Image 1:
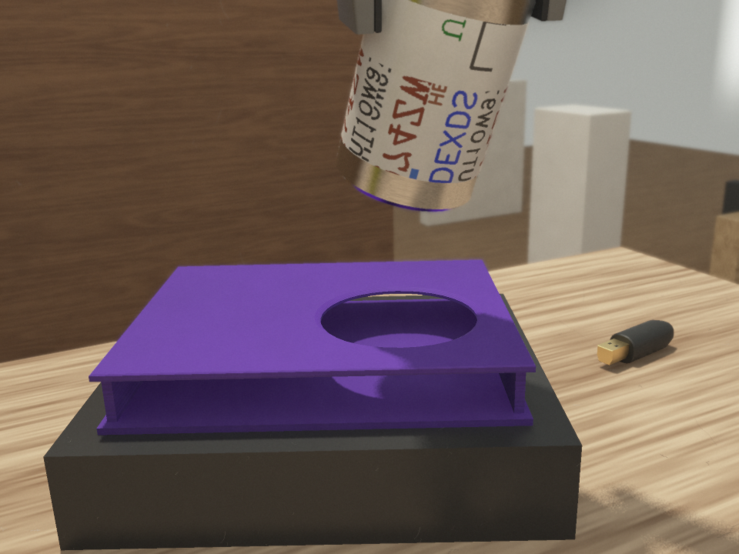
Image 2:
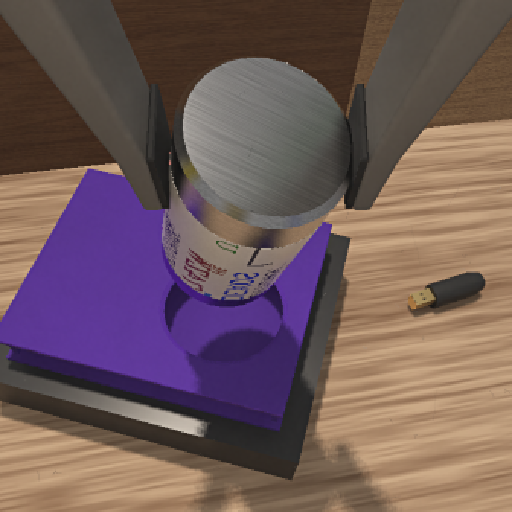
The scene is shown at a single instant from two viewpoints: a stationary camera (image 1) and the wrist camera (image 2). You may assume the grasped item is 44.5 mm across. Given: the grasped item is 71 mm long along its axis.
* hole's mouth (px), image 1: x=398, y=313
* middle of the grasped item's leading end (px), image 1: x=402, y=181
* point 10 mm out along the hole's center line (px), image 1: x=398, y=286
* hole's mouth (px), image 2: x=224, y=307
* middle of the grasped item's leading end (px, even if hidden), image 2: x=222, y=249
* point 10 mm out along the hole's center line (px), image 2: x=223, y=294
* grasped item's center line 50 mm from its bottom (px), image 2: x=251, y=180
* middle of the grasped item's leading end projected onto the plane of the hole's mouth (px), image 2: x=224, y=316
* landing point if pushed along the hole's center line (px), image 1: x=404, y=318

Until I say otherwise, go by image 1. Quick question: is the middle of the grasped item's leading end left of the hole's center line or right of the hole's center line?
right

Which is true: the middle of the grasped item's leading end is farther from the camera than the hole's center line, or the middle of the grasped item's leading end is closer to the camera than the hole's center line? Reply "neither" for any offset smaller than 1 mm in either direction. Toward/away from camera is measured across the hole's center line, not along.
closer

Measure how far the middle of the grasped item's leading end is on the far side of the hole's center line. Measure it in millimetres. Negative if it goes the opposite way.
-4.6

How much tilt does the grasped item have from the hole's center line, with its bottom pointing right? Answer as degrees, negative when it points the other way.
-15

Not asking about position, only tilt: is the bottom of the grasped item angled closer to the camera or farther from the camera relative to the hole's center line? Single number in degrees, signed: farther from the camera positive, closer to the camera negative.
12
